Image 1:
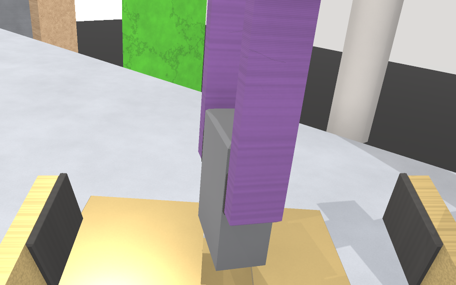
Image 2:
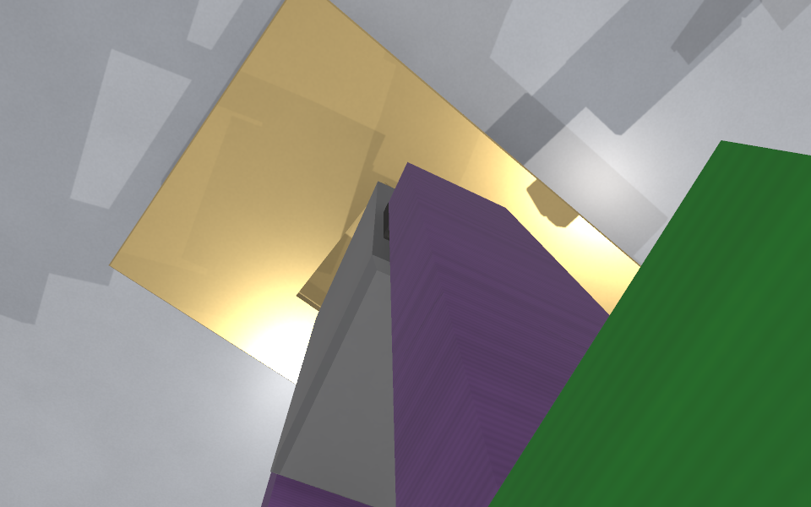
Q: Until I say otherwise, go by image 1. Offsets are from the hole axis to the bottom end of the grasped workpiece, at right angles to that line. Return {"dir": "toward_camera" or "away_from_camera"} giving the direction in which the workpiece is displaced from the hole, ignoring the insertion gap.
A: {"dir": "toward_camera"}
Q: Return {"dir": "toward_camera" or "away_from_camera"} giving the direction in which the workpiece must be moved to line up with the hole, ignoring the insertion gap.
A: {"dir": "away_from_camera"}
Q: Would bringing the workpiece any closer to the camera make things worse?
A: Yes
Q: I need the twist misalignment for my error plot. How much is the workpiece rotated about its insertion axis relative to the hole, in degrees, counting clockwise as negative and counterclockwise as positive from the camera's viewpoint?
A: 14°
